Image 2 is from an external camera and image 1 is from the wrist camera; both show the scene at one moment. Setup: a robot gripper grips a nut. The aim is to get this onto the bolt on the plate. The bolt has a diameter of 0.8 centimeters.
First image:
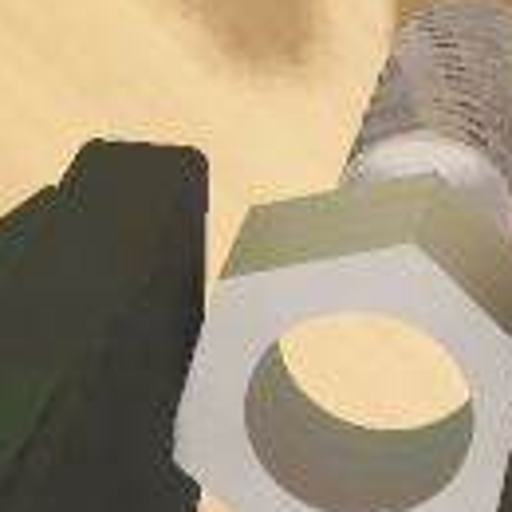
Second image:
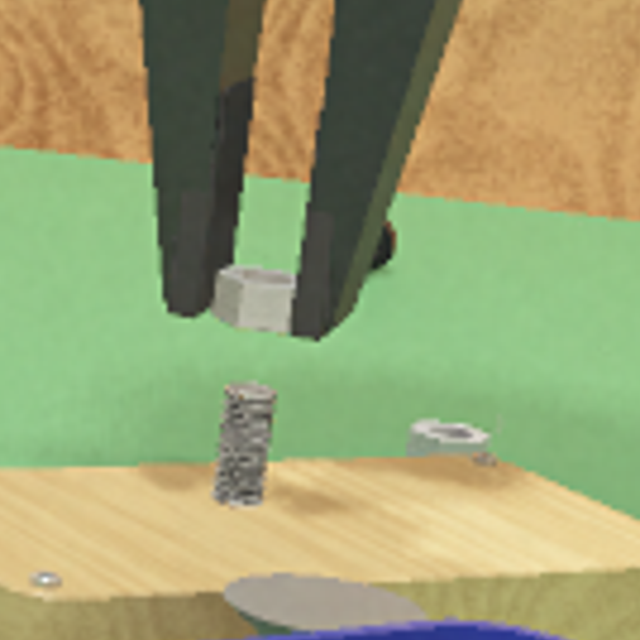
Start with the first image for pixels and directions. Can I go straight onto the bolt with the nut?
Yes. It's lined up and straight, so push it straight on.

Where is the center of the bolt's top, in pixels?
(422, 220)

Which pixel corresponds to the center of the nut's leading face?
(386, 332)

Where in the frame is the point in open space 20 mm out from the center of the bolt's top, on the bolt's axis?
(344, 454)

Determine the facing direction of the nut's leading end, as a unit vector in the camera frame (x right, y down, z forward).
[0.00, -0.30, 0.95]

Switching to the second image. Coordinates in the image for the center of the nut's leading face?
(259, 322)

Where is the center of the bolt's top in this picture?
(251, 388)

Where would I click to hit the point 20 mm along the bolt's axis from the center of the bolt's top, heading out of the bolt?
(268, 255)

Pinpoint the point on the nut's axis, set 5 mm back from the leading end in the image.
(264, 289)

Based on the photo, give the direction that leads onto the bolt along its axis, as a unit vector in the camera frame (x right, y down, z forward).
[-0.12, 0.97, 0.20]

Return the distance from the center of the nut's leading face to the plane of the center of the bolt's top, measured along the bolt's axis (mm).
10 mm

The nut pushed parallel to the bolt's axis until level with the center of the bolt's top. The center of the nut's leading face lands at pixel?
(251, 388)

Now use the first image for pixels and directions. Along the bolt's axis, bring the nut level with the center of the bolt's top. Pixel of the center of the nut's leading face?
(422, 224)
